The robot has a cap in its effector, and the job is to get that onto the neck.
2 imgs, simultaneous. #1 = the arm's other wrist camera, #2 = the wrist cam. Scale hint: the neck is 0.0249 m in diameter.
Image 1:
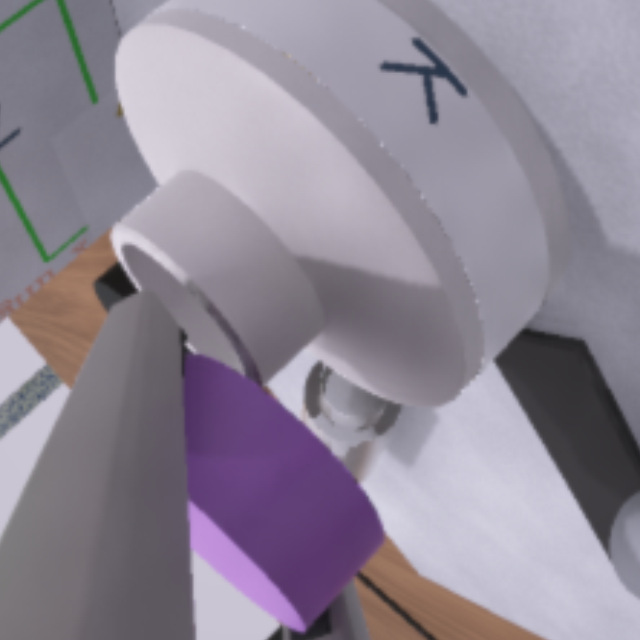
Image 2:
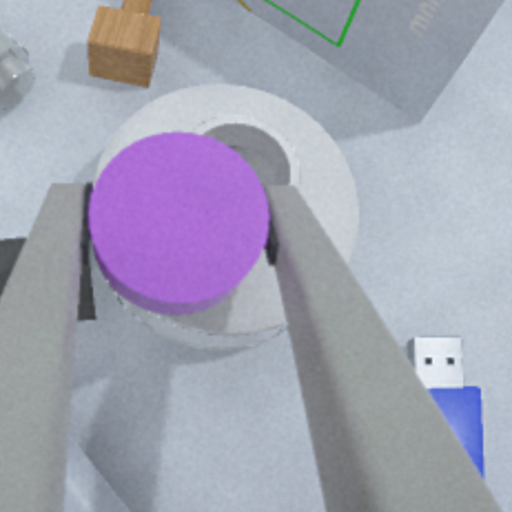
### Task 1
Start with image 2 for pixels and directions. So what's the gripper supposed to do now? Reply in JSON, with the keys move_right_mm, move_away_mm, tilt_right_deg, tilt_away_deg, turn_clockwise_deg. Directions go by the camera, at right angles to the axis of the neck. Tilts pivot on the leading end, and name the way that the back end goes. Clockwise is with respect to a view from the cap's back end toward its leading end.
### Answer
{"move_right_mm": 8.1, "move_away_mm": 17.7, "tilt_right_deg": -1, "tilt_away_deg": 4, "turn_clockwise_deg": 0}

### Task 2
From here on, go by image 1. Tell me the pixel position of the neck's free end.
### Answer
[181, 312]

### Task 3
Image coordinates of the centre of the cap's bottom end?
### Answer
[280, 452]

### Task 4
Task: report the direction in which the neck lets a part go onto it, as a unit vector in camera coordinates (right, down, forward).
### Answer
[0.72, -0.65, 0.24]

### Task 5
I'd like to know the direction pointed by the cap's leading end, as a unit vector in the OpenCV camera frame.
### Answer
[0.68, -0.67, 0.30]

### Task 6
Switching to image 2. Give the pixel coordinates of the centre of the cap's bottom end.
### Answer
[174, 234]

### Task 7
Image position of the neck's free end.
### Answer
[238, 169]

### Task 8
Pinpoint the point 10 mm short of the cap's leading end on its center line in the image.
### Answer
[178, 218]

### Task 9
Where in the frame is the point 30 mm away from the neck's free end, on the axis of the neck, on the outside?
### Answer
[266, 88]

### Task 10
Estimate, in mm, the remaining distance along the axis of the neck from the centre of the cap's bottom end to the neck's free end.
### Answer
3.6 mm

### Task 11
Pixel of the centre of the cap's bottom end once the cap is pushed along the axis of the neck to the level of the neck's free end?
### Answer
[173, 241]

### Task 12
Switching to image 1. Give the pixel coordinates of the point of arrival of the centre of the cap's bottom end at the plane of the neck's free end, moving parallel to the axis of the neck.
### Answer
[304, 429]
